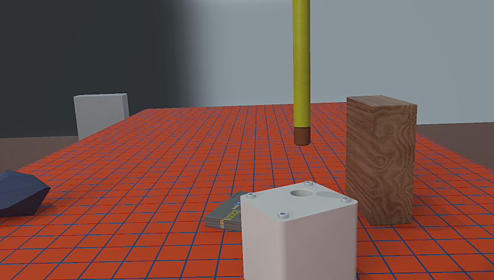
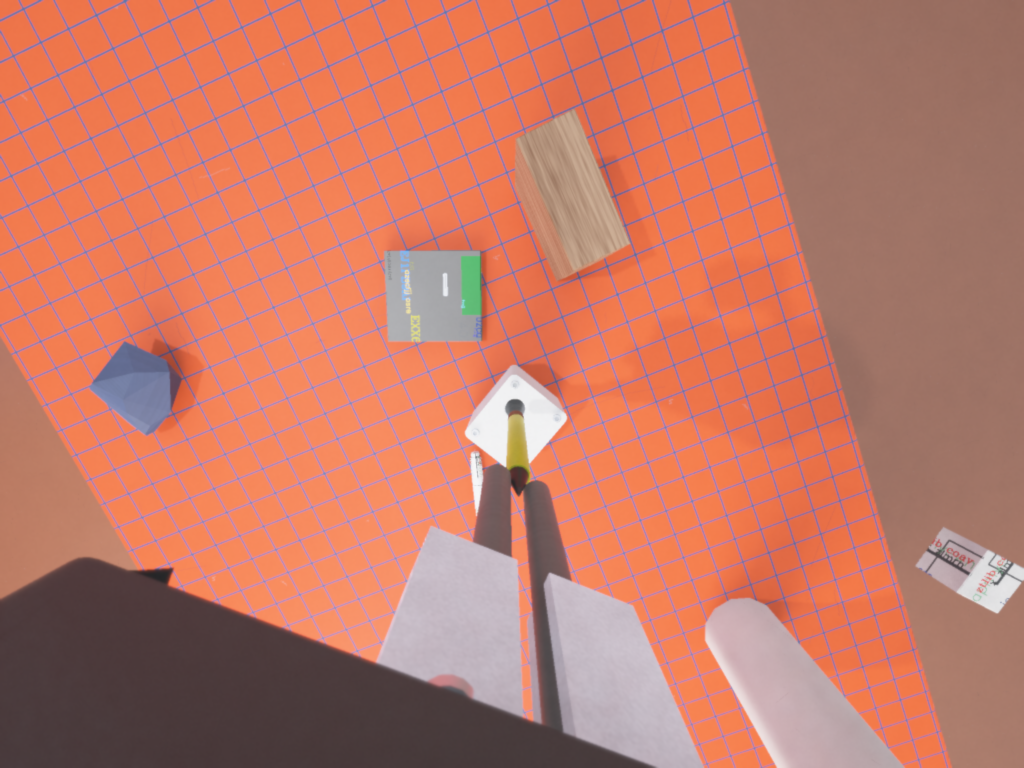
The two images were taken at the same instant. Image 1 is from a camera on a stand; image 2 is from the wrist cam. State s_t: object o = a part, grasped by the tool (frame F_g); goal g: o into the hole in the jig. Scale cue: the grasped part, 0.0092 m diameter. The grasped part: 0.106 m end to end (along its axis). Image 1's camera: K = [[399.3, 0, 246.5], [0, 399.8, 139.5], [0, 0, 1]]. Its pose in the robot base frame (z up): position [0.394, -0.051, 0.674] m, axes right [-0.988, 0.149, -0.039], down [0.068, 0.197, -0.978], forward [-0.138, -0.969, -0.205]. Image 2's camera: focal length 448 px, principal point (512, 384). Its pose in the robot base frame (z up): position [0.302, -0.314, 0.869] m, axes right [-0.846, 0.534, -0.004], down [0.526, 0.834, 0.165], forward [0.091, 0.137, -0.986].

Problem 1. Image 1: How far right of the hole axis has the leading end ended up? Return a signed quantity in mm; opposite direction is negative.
1
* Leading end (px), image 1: (302, 144)
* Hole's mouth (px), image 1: (301, 192)
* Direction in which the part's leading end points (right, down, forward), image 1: [0.03, 0.98, 0.20]
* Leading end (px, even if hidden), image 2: (515, 417)
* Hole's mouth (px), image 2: (515, 408)
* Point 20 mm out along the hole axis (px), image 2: (515, 416)
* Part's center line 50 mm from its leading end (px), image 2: (516, 444)
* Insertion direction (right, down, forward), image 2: [0.00, -0.16, 0.99]
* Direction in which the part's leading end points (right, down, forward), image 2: [0.00, -0.16, 0.99]
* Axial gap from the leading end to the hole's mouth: 28 mm
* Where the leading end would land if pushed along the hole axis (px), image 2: (515, 407)
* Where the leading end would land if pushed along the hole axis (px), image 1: (302, 192)
